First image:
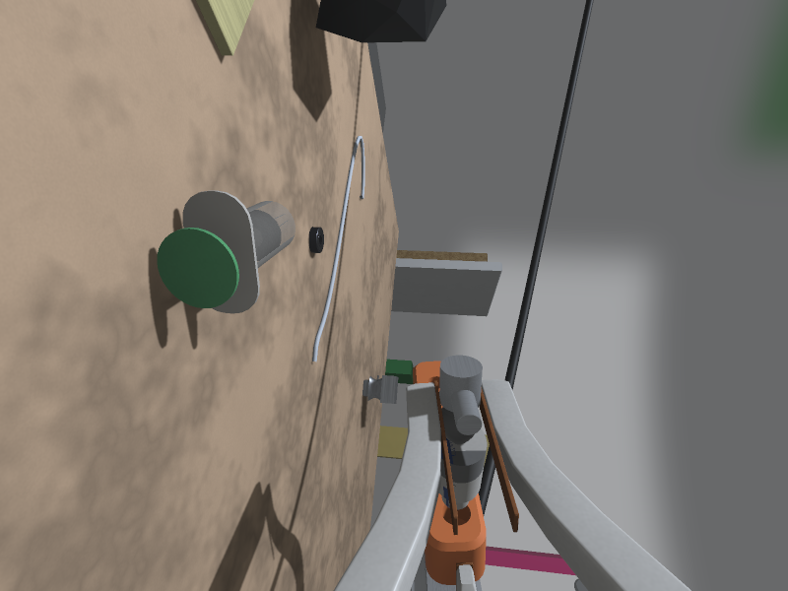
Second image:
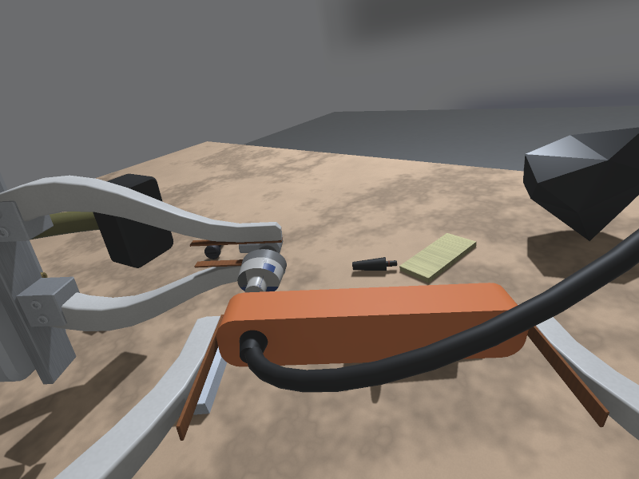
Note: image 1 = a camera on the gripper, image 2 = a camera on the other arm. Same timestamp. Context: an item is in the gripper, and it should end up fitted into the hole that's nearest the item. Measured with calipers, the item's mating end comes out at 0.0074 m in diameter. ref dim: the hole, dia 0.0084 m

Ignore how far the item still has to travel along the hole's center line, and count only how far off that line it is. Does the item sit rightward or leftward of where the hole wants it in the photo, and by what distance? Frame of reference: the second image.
Leftward, 4 mm
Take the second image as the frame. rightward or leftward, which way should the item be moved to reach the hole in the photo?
rightward
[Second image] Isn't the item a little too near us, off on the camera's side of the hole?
No
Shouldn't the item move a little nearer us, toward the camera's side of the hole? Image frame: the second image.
Yes
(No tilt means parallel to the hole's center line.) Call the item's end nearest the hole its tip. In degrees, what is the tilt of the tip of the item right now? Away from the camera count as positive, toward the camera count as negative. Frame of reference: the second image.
+3°
